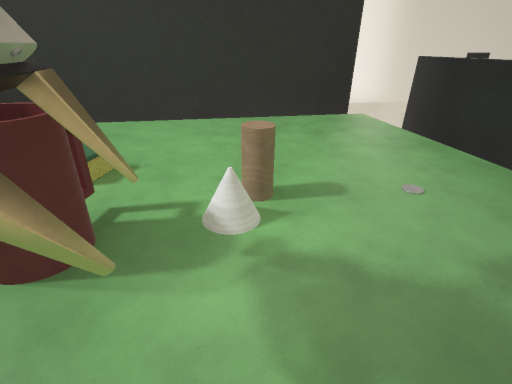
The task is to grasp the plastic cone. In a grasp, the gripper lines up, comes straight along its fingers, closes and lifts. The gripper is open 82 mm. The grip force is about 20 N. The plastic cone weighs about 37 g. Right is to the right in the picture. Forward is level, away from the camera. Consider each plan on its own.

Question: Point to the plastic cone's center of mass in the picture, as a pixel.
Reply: (231, 205)

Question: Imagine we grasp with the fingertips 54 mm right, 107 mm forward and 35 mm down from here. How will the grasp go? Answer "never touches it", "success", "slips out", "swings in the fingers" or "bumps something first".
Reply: slips out

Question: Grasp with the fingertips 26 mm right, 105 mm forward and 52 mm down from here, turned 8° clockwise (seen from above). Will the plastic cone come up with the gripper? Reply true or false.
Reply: false
